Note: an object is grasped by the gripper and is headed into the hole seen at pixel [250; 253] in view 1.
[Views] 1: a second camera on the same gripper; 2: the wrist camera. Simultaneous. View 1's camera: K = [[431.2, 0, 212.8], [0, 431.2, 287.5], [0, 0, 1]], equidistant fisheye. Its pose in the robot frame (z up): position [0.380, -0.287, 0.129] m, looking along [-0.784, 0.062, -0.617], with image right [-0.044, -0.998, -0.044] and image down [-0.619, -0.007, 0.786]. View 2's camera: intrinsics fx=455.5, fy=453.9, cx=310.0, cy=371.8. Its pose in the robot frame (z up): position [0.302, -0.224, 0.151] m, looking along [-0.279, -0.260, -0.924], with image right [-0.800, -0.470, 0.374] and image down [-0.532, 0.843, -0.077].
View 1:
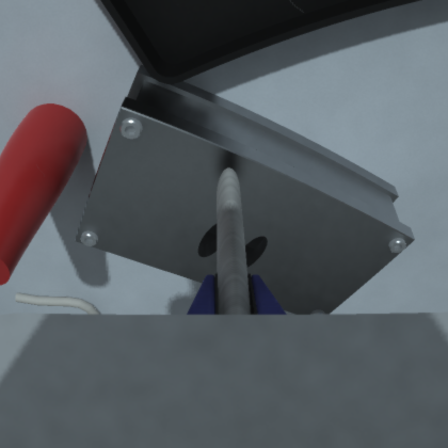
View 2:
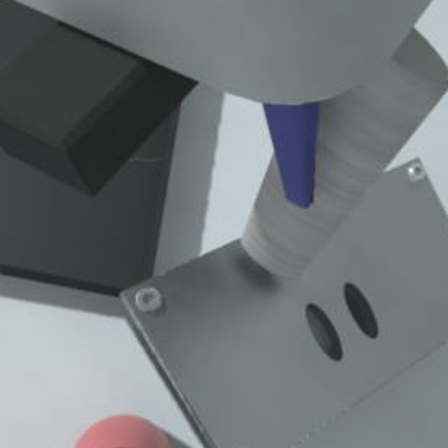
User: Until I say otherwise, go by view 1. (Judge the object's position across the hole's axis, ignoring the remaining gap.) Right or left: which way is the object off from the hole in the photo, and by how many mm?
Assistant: Left, 8 mm
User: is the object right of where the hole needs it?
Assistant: no
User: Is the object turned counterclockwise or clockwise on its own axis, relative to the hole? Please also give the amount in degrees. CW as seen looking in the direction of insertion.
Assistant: Counterclockwise, 25.7 degrees
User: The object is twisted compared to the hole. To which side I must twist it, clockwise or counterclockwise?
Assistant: Clockwise
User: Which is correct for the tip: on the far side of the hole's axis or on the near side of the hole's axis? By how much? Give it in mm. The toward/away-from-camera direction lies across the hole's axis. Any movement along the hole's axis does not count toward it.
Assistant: Near side, 36 mm
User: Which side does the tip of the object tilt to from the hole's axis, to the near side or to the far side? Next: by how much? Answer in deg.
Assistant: Far side, 5.9 degrees
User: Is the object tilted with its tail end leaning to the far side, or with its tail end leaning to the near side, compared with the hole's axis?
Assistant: Near side
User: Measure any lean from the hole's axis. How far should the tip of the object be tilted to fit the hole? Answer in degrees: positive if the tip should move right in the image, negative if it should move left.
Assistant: +2.8°
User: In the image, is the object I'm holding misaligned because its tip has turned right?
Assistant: No
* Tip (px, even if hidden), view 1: (228, 194)
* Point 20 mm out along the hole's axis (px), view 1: (251, 294)
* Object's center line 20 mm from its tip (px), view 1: (230, 233)
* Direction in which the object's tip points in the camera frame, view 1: [0.00, -0.72, 0.70]
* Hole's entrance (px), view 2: (361, 310)
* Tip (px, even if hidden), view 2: (269, 259)
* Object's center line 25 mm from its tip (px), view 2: (292, 219)
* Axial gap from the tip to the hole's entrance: 8 mm
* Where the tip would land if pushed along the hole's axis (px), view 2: (263, 266)
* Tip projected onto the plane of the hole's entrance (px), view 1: (228, 180)
